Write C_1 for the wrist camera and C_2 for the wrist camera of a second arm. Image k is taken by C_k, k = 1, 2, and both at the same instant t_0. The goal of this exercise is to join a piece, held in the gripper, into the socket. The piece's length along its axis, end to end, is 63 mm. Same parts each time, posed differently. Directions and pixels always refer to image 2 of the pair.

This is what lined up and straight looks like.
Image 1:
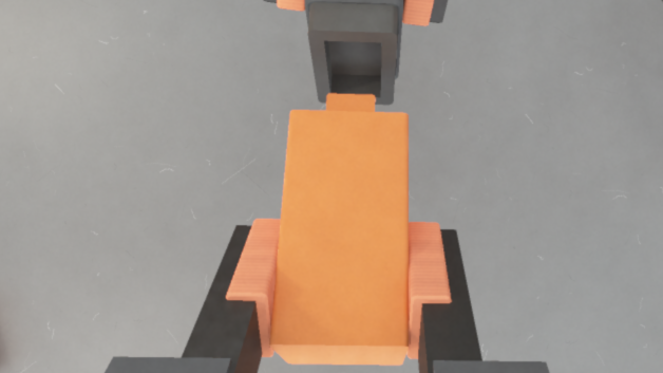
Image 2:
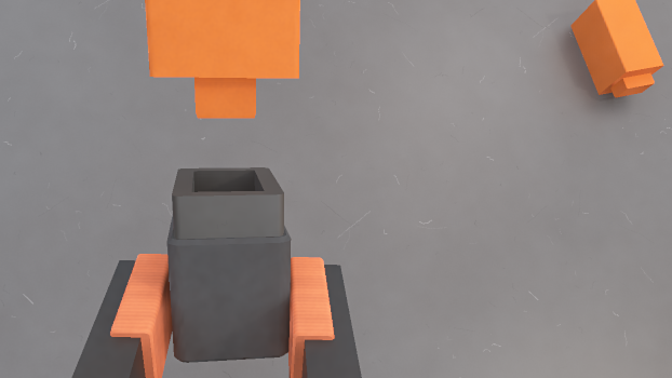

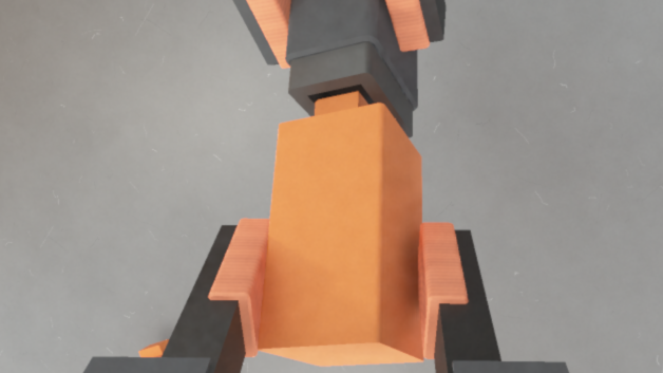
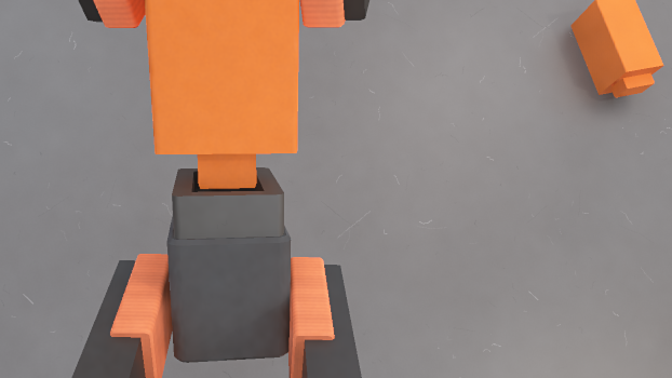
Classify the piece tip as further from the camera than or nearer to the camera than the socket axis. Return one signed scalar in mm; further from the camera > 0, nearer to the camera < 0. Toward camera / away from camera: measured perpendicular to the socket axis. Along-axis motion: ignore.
0.4
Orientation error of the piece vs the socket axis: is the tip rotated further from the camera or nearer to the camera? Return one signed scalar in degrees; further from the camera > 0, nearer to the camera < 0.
0
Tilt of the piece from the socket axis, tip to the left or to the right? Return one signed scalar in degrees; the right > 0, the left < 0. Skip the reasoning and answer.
0
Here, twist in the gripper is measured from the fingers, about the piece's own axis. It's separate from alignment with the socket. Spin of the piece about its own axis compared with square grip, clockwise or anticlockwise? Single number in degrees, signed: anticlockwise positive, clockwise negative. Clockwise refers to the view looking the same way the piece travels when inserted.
23
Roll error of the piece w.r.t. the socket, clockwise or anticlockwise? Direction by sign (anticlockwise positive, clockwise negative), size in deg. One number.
0
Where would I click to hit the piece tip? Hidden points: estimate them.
[225, 179]

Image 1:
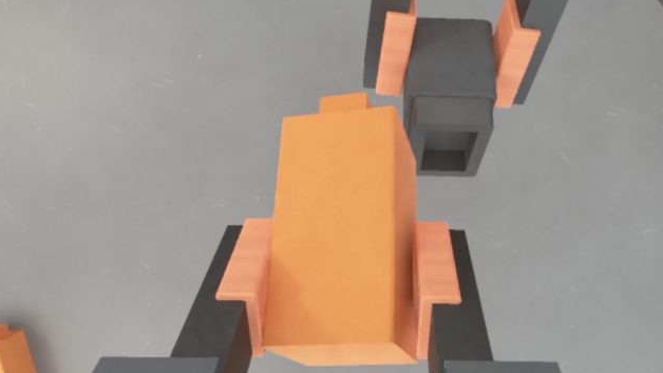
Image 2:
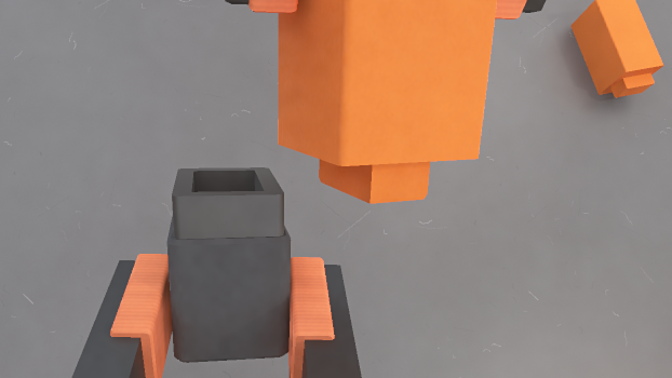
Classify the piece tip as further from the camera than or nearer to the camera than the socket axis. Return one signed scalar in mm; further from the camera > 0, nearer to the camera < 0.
-16.7
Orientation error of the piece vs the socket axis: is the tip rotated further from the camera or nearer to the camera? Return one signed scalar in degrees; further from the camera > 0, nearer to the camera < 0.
0
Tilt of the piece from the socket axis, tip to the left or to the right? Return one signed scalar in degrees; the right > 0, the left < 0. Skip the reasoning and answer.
0
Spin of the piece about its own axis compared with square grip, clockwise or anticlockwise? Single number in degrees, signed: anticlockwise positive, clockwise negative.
14
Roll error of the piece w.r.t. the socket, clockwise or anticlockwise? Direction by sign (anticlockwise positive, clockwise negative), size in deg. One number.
14
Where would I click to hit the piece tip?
[369, 190]

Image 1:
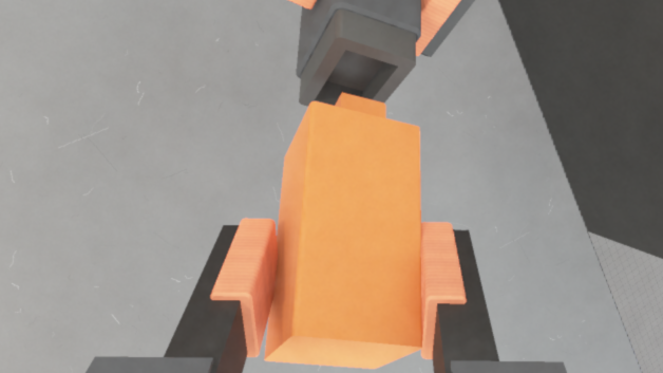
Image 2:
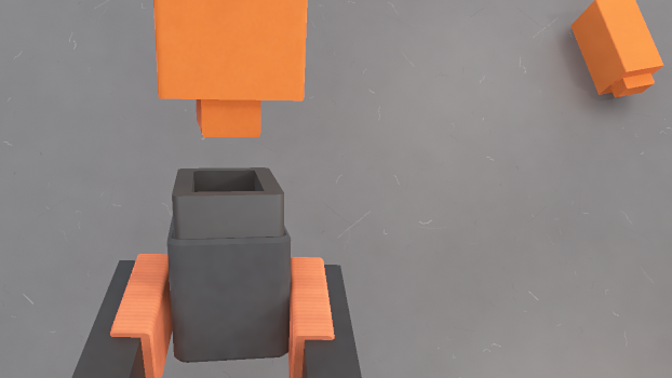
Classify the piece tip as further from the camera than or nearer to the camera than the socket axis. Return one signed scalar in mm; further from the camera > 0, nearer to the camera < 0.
1.0
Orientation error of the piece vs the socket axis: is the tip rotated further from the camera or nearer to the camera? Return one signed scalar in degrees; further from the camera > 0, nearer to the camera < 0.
2
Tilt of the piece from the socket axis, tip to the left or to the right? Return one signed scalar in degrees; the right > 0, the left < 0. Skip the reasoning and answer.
-1
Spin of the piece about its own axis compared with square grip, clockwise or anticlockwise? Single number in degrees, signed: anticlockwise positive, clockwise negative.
-20
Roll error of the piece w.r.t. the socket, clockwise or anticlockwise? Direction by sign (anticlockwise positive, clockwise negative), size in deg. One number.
3
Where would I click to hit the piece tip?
[226, 130]

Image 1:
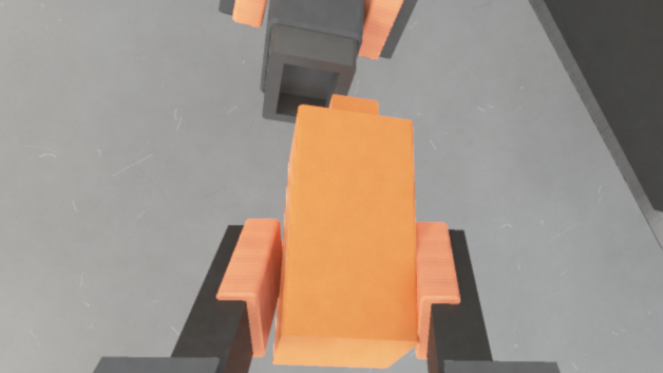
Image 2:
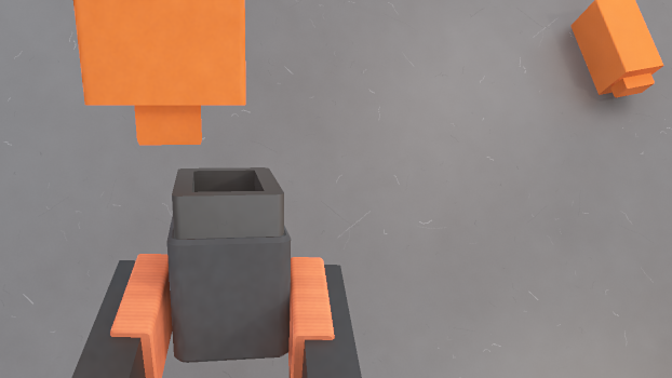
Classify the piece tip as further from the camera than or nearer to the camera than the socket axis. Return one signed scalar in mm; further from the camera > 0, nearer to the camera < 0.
-6.6
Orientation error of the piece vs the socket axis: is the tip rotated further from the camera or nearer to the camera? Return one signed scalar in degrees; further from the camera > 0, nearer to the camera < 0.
3
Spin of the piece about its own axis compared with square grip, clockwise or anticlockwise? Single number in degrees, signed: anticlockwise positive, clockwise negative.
-12
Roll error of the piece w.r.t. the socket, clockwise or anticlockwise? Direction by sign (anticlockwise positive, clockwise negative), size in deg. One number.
1
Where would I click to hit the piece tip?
[171, 135]
